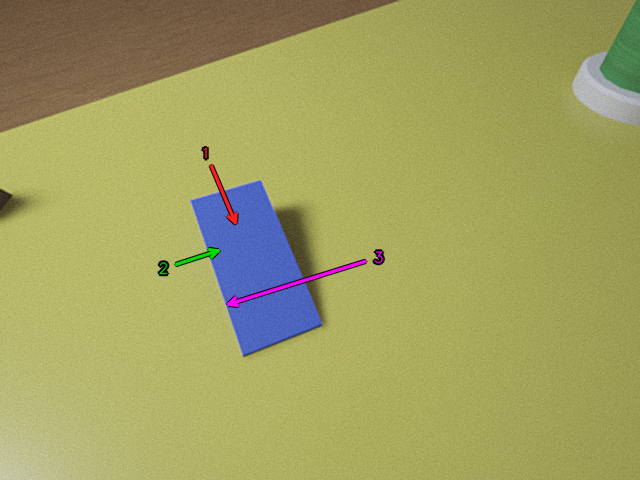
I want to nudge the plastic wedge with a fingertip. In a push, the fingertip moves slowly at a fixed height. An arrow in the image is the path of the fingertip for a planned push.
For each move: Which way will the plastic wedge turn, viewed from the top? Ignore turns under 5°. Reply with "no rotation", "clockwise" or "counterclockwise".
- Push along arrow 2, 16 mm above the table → no rotation
